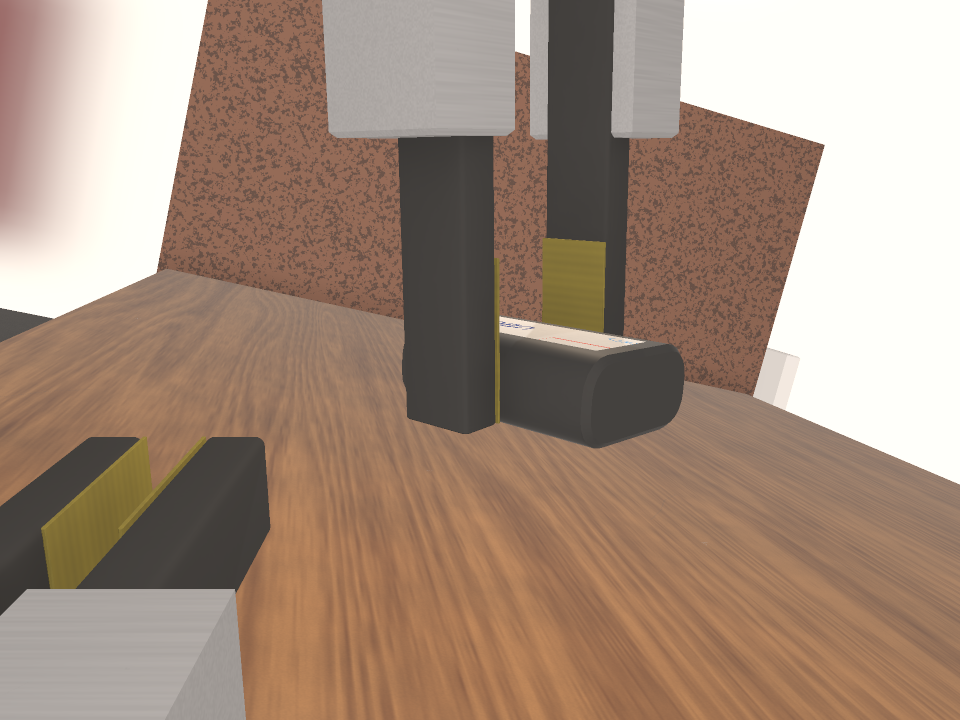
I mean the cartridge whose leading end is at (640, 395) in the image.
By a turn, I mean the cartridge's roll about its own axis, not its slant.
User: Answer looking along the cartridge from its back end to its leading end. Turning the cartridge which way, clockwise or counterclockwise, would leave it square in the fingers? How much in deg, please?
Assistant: 4° clockwise
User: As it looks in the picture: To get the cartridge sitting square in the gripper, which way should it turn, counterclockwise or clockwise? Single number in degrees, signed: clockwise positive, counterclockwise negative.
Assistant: -4
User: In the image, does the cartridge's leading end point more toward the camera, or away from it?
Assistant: toward
